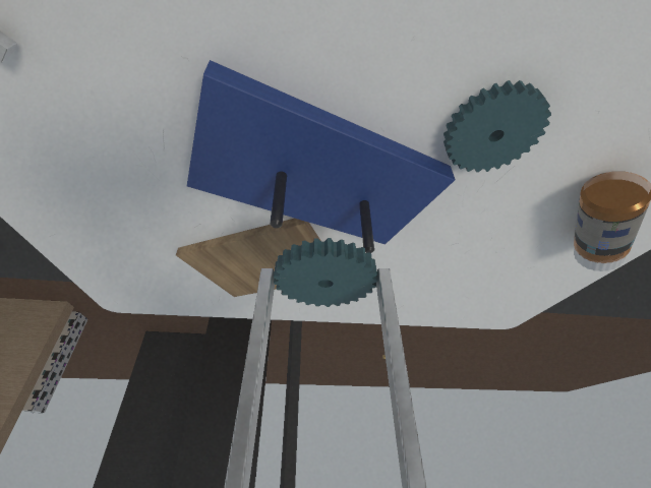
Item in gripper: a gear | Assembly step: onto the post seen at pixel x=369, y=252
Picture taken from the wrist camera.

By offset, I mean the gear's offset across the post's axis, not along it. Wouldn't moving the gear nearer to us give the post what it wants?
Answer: No

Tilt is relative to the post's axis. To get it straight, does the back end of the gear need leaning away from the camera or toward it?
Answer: Away from the camera

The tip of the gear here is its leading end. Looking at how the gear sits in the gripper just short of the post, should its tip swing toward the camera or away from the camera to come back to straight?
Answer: Its tip should swing 2° toward the camera.

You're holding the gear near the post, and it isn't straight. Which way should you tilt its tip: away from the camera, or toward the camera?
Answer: toward

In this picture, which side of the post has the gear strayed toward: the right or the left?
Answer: It has strayed toward the left.
